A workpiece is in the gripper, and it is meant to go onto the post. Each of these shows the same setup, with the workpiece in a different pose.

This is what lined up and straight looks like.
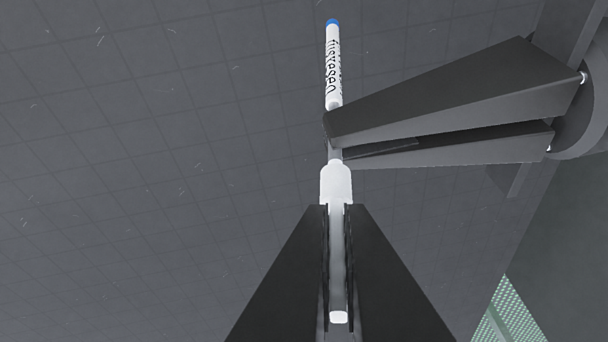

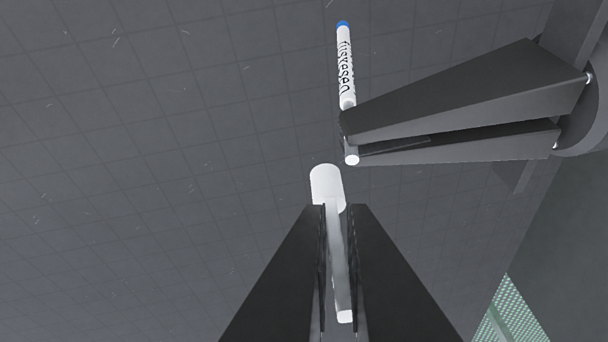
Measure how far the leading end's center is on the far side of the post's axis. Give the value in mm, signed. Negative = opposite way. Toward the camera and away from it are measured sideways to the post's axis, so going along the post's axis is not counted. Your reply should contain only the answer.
-4.4
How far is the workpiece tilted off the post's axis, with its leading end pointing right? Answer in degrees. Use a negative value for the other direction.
-6
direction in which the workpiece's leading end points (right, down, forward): [-0.06, -0.70, 0.72]

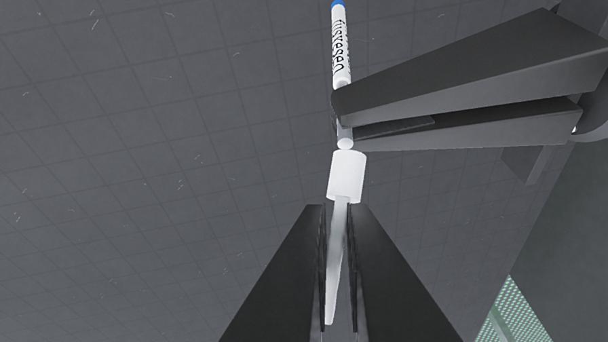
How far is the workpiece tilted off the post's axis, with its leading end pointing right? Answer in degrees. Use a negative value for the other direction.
11
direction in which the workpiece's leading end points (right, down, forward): [0.18, -0.95, 0.24]

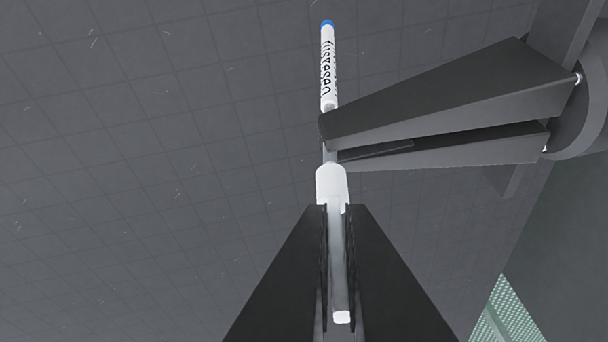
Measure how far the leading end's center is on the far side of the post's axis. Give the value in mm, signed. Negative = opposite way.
0.0
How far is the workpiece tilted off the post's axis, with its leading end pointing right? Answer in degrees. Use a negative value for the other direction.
-2
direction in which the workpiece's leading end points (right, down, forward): [0.00, -0.71, 0.71]

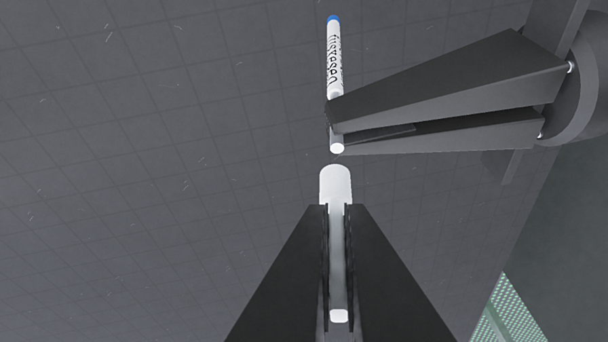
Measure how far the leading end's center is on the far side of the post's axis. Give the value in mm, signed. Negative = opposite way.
-0.3
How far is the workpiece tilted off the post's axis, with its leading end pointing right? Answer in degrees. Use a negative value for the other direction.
0
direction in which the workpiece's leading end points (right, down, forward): [0.04, -0.68, 0.73]

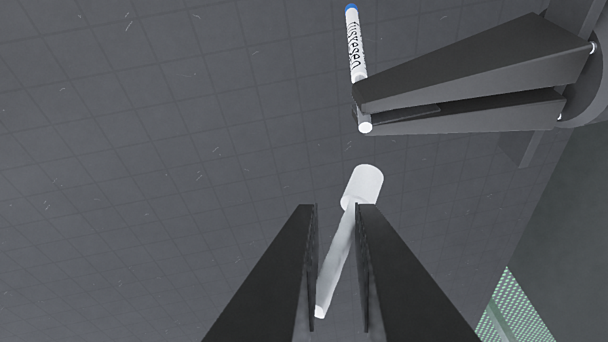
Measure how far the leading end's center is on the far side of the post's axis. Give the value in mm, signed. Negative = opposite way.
1.0
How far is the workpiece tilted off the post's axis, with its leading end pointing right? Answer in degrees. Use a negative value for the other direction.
20
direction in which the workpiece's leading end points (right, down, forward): [0.38, -0.67, 0.63]

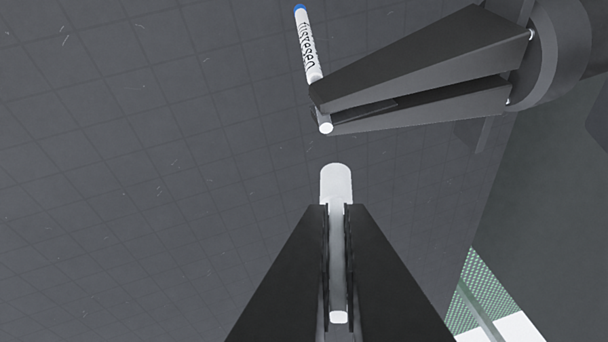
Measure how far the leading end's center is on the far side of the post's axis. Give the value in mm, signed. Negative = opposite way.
3.0
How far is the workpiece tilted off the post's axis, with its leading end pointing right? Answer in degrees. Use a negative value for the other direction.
8
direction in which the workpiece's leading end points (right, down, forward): [0.05, -0.70, 0.71]

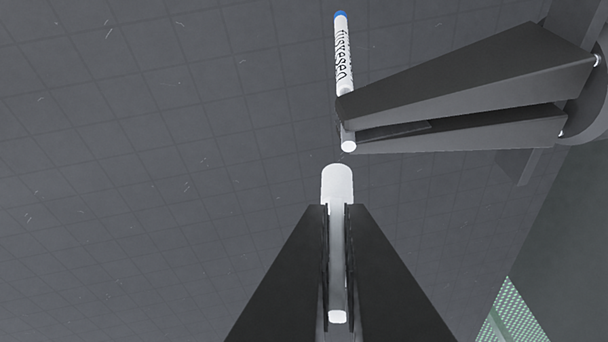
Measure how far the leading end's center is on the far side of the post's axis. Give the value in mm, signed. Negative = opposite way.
4.9
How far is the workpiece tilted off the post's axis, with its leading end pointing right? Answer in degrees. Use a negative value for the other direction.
1
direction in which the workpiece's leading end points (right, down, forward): [0.06, -0.70, 0.71]
